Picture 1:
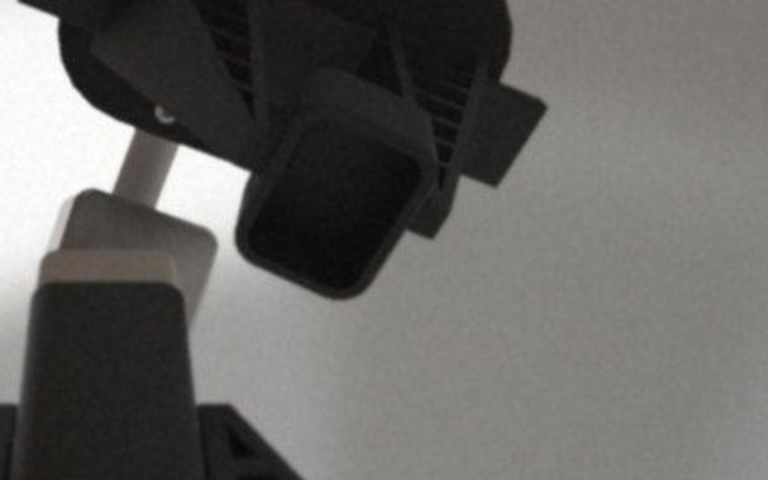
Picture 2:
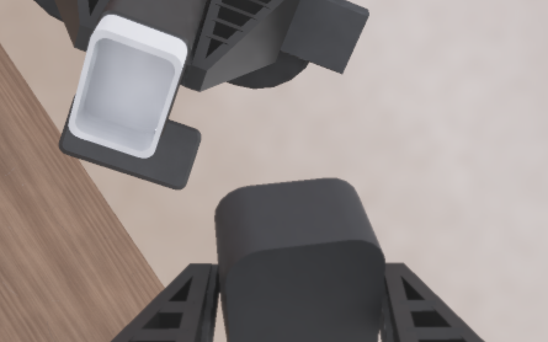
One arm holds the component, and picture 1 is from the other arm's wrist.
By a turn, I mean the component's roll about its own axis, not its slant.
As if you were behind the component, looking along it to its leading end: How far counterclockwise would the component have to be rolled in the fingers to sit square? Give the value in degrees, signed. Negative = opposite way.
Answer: 0
